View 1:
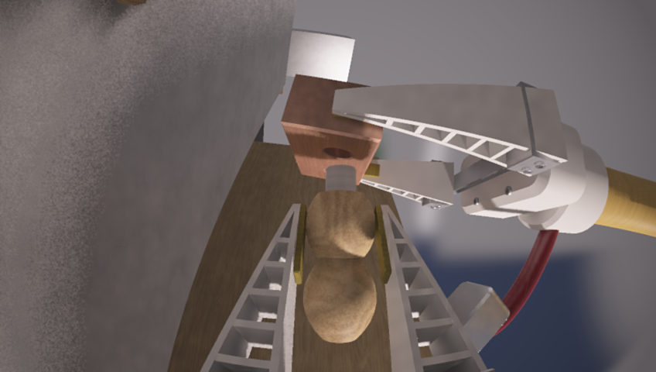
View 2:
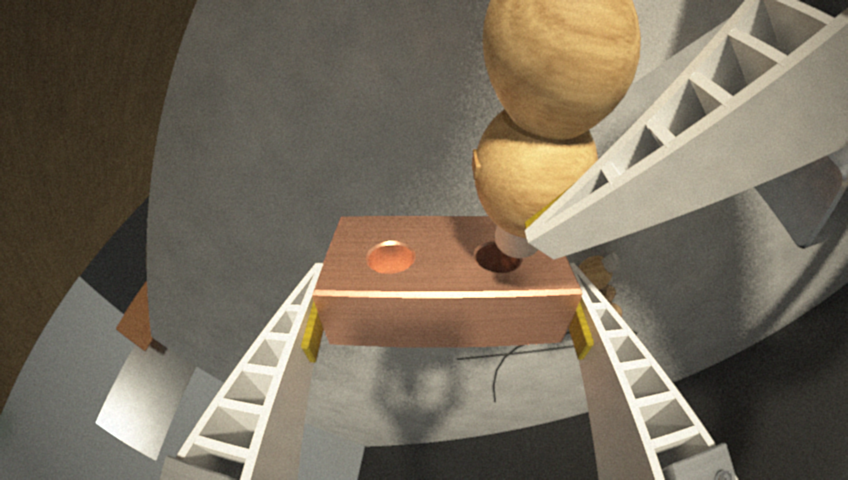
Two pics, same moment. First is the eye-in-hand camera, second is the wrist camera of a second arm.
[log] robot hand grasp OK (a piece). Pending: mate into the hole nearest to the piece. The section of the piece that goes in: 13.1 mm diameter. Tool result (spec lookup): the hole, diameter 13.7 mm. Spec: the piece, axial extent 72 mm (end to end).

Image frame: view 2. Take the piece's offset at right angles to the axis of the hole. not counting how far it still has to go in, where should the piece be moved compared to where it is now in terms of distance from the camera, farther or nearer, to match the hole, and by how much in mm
farther, 1.4 mm

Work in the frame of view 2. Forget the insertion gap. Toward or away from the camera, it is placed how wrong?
Too much toward the camera

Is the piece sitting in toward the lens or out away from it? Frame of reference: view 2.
in

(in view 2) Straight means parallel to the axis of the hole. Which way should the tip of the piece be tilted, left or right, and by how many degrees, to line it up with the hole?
Right, 3 degrees

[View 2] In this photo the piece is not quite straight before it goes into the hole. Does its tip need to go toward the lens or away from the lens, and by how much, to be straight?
Toward the lens, 10°

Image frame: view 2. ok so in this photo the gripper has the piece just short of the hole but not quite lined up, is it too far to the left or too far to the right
too far to the right

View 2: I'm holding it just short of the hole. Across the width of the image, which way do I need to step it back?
To the left.
